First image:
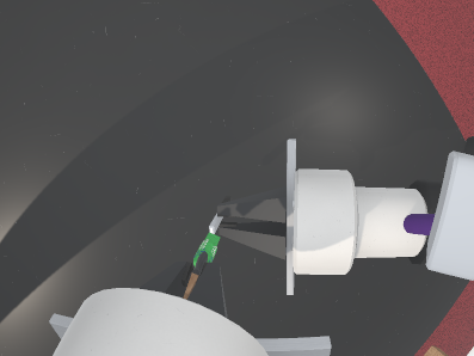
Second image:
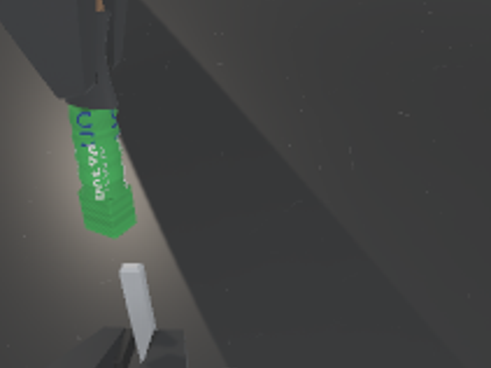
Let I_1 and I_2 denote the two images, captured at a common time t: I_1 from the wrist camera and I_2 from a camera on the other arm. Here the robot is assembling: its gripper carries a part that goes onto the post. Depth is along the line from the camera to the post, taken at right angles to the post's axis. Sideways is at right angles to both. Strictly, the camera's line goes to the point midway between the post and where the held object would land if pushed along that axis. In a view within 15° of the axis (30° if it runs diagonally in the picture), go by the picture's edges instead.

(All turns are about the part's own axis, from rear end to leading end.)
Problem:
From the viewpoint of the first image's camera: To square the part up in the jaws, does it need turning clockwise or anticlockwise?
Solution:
anticlockwise
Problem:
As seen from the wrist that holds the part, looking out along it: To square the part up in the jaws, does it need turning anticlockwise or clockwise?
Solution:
anticlockwise
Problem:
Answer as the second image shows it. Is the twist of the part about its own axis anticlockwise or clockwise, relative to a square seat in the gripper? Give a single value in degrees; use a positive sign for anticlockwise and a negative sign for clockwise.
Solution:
-25
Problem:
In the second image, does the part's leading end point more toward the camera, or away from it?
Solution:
away
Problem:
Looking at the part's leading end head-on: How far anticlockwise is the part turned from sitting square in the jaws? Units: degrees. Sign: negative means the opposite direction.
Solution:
25
